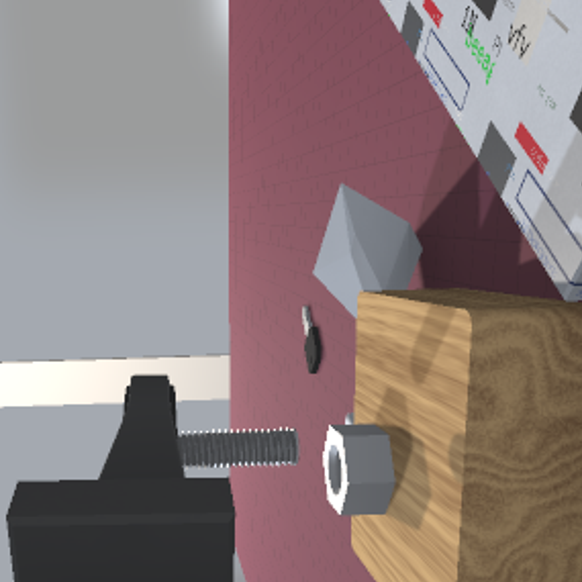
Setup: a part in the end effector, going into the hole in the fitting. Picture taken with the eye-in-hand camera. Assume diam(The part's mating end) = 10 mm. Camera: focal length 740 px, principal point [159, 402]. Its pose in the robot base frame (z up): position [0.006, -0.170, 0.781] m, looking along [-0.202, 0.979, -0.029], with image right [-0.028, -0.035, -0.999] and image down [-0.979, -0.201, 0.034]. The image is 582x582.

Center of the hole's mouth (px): [334, 469]
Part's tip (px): [295, 446]
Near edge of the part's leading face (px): [299, 446]
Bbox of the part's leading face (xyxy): [291, 428, 299, 464]
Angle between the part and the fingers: 88°
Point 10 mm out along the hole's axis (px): [297, 471]
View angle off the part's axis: 78°
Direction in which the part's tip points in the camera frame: [1.00, -0.03, 0.03]
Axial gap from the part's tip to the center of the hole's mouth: 11.1 mm
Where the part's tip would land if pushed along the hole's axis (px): [338, 444]
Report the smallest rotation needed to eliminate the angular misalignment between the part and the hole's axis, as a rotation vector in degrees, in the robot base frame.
[0, 0, 0]
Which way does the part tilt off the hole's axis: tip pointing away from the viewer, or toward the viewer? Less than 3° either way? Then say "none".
none
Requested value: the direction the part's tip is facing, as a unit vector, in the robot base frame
[0.00, 0.00, -1.00]
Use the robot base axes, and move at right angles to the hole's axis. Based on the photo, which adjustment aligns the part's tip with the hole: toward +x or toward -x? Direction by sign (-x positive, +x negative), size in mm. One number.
7.6
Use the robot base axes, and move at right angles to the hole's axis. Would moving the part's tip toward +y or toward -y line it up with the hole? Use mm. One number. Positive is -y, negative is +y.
-3.1
